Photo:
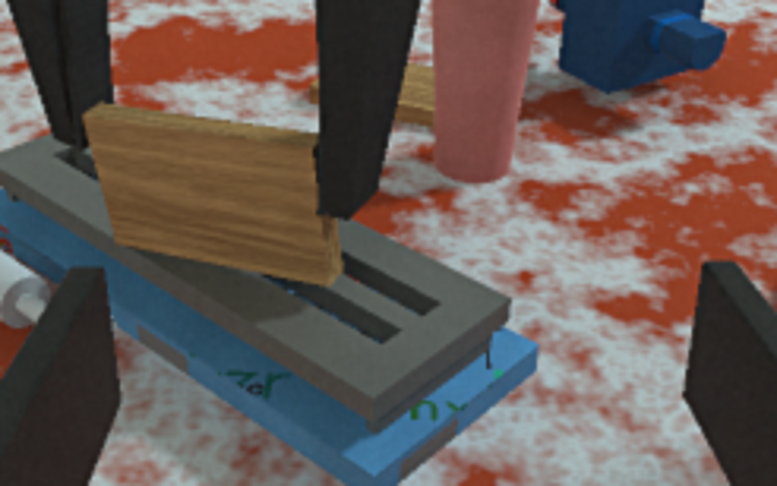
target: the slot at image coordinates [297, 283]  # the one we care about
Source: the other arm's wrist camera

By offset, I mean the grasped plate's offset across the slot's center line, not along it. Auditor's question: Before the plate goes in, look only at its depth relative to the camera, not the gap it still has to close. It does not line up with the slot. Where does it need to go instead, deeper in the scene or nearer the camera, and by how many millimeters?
Nearer the camera, 8.8 mm
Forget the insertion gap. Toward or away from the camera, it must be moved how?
Toward the camera
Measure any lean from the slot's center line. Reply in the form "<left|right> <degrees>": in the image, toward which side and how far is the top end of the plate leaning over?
left 5
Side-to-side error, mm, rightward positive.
-16.7 mm
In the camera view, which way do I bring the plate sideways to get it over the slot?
To the right
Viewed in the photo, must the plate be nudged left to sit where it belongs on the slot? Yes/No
No
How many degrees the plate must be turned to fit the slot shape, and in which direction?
18° clockwise
